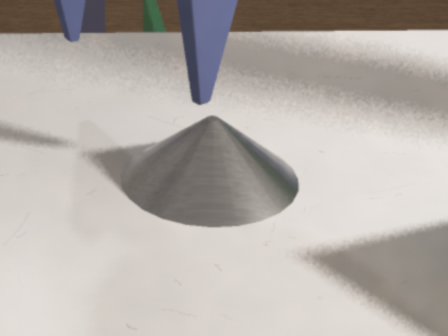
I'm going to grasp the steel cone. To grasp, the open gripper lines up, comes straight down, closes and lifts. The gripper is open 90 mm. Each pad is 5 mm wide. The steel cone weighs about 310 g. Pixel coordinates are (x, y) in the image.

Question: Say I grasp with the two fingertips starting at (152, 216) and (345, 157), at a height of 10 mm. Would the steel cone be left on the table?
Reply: Yes
